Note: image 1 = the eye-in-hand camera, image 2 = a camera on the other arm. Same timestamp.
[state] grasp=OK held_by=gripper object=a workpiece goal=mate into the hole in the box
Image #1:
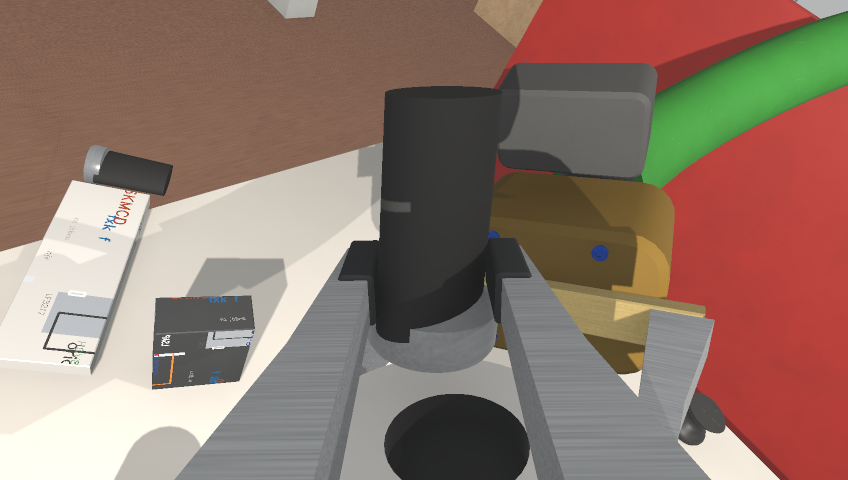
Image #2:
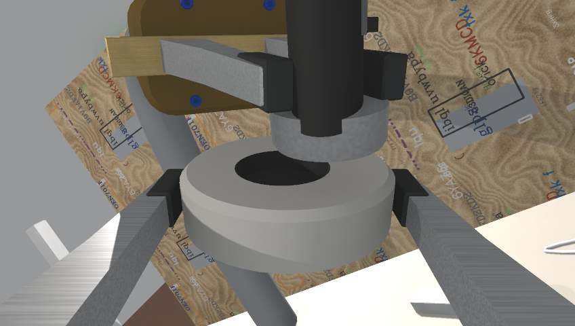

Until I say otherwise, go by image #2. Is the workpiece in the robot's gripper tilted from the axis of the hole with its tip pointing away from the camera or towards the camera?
away

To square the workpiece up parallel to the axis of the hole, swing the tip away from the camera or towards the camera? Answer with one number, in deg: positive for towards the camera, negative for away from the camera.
3

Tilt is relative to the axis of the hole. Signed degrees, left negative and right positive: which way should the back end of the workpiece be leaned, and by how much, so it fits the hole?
+4°

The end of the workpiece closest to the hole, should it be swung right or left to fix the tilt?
It should be swung left.

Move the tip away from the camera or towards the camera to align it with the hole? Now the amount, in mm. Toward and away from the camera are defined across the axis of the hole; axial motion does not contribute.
away, 14 mm

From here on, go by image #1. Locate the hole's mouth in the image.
[456, 440]

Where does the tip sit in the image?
[430, 336]

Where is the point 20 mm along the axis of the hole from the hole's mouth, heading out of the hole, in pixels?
[456, 354]

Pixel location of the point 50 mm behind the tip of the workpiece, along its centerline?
[446, 105]

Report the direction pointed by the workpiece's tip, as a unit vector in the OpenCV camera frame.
[-0.06, 0.93, 0.36]

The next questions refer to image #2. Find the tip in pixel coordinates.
[328, 140]

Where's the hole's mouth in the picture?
[282, 166]

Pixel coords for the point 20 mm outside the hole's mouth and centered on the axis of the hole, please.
[282, 99]

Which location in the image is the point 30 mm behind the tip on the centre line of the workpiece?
[325, 10]

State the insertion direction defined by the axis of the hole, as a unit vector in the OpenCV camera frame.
[0.00, 0.93, 0.36]

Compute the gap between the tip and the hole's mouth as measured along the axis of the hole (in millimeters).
12 mm

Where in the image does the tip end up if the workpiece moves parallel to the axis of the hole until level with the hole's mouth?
[326, 186]

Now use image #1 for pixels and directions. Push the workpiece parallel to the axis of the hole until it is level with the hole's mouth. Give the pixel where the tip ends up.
[431, 383]

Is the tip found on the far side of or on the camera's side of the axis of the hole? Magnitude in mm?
far side, 18 mm
